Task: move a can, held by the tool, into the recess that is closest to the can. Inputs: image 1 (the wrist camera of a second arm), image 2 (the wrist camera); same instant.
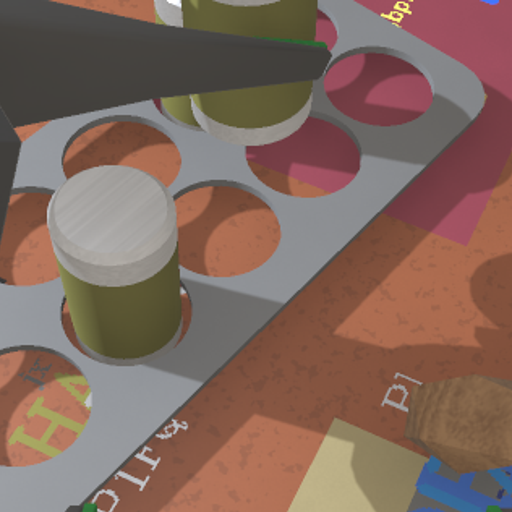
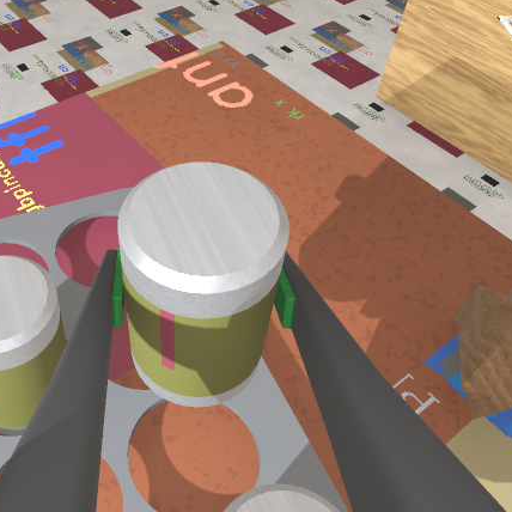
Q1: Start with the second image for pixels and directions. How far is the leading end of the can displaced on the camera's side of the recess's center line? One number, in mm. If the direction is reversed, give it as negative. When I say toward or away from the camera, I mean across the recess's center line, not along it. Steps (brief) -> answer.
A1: The second image: leading end at (195, 349), recess at (193, 453)
The first image: leading end at (251, 107), recess at (220, 226)
Let g be the gap along the axis, d the offset away from the second image's camera, and s the offset to the right in the second image
s ≈ -2.8 mm
In the second image it looks 23.0 mm out along the axis: 0.38 g + 0.93 d + 0.02 s = 23.0
In the first image it looks 29.6 mm out along the axis: 0.65 g + 0.26 d - 0.71 s = 29.6
Solving: g = 38.9 mm, d = 8.9 mm
Answer: -8.9
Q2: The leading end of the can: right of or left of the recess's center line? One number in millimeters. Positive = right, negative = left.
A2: -2.8
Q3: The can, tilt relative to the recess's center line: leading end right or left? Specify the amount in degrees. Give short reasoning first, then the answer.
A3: Leading end at (195, 349)
30 mm back along its center line: (199, 276)
If it were straight, that would be at (204, 270)
The difference has a component of 3.6 px left
At about 4.99 px/mm, that's 3.6 / 4.99 = 0.7 mm
Its upper end leans asin(0.7 / 30) = 1° that way, so its leading end points right
Answer: 1° right
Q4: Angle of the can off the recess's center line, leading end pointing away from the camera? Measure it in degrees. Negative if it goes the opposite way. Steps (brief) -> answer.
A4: If it were straight, the can would be seen about 31° from end-on
It's seen about 28° from end-on
Its upper end leans 31 - 28 = 3° closer to the camera, so its leading end points farther from the camera
Answer: 3
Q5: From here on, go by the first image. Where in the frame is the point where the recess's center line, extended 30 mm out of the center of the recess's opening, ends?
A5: (221, 149)
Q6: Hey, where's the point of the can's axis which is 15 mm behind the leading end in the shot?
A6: (250, 56)
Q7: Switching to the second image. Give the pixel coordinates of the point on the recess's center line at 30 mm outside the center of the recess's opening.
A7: (200, 402)
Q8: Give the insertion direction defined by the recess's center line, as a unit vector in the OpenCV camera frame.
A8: [-0.02, 0.68, 0.73]
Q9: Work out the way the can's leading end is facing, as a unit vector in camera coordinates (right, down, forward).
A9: [0.01, 0.64, 0.77]
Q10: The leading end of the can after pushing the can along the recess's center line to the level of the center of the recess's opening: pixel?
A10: (187, 420)
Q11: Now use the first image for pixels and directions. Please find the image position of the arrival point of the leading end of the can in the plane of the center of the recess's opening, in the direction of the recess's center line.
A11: (245, 212)
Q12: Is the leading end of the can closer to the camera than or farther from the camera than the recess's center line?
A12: Farther
